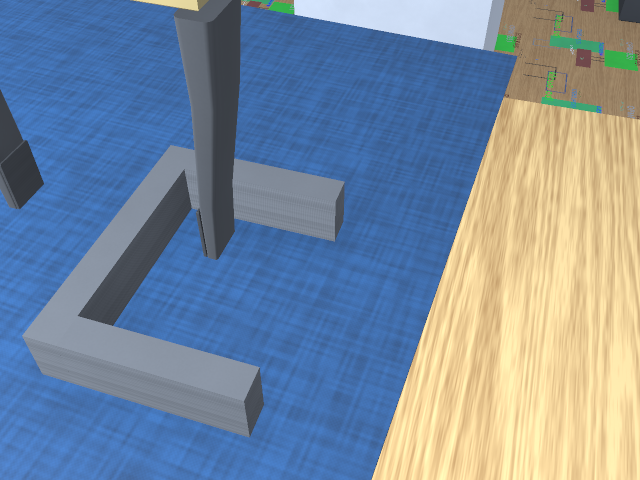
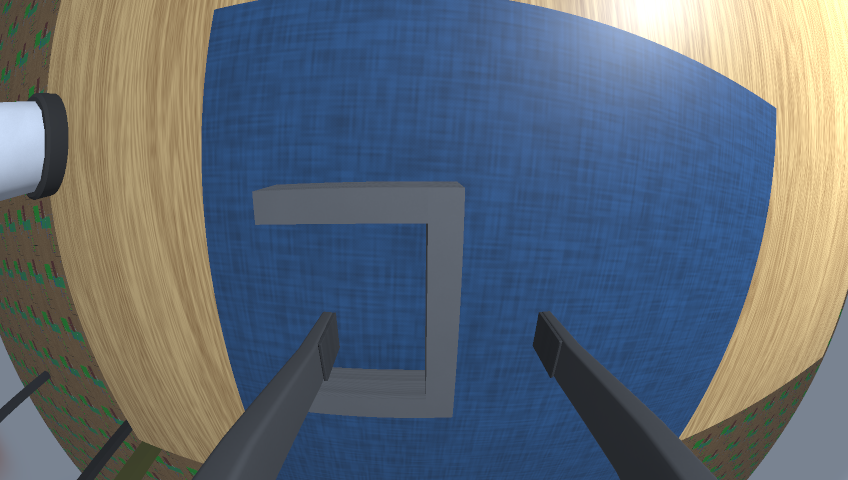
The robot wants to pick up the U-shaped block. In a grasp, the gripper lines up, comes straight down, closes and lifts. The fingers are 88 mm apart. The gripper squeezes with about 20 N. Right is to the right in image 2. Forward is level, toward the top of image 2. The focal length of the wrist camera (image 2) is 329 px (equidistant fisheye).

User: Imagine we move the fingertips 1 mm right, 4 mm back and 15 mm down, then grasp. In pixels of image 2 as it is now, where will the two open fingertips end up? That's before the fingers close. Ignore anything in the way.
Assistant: [347, 321] and [526, 320]

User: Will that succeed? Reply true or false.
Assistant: true

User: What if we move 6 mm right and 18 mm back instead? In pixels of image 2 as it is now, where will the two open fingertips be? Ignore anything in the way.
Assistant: [355, 363] and [541, 359]

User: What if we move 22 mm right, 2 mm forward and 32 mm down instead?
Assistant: [392, 296] and [554, 294]

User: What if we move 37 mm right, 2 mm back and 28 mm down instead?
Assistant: [422, 306] and [579, 301]

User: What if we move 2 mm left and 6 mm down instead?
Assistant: [337, 323] and [528, 323]

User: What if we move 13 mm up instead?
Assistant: [331, 346] and [544, 344]
